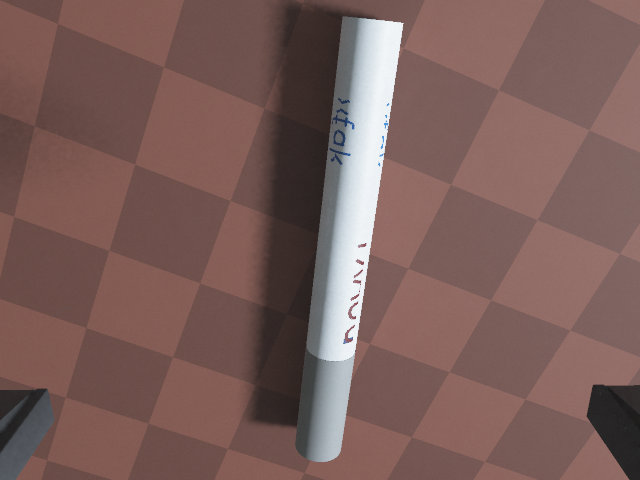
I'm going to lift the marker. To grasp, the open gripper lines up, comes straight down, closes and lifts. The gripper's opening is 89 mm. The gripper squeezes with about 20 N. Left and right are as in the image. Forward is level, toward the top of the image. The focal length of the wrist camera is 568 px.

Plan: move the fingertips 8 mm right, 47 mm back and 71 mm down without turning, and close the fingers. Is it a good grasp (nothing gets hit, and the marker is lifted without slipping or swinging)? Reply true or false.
false
